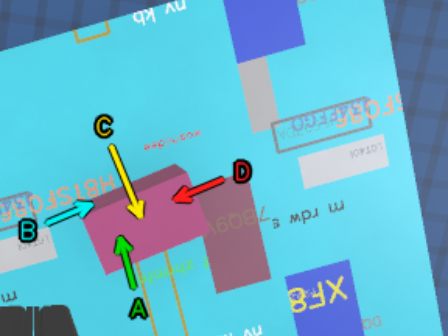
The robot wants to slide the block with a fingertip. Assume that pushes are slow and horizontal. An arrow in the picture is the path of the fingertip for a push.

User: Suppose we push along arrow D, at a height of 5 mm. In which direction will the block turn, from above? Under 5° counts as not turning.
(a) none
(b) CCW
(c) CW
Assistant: a
